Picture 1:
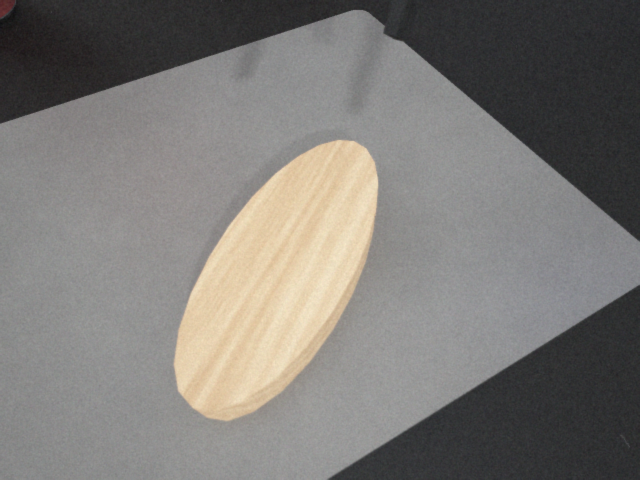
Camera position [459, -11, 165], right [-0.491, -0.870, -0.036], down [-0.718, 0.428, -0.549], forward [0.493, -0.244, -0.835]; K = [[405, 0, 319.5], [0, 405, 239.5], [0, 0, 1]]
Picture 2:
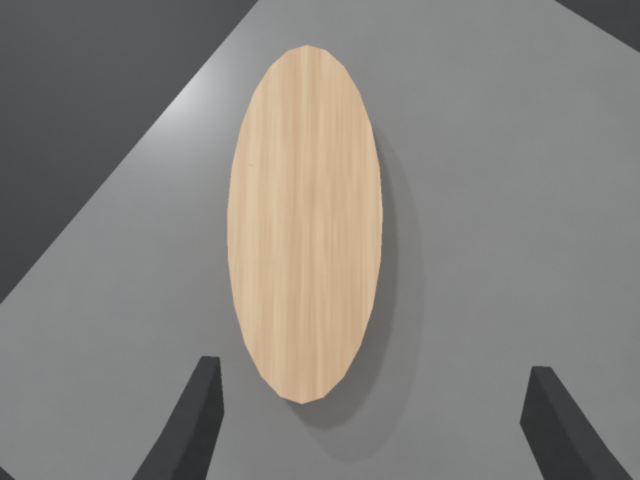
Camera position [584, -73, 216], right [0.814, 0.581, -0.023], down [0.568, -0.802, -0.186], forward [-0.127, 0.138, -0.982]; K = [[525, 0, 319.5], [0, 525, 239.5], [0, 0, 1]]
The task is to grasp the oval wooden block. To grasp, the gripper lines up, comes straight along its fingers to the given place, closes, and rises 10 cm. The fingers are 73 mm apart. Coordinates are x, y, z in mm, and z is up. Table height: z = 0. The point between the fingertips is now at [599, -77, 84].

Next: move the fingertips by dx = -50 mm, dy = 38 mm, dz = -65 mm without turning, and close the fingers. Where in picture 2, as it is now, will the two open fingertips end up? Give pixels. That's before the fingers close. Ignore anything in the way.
[214, 211] and [403, 215]

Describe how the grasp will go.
It's held firmly, and lifts cleanly.

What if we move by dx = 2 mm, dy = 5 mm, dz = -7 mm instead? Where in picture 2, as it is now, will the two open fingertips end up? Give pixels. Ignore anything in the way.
[244, 371] and [531, 380]

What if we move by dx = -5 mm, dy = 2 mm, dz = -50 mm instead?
[242, 360] and [460, 366]

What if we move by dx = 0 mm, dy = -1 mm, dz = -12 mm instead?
[228, 386] and [505, 395]

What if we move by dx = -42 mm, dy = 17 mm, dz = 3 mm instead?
[130, 229] and [420, 236]
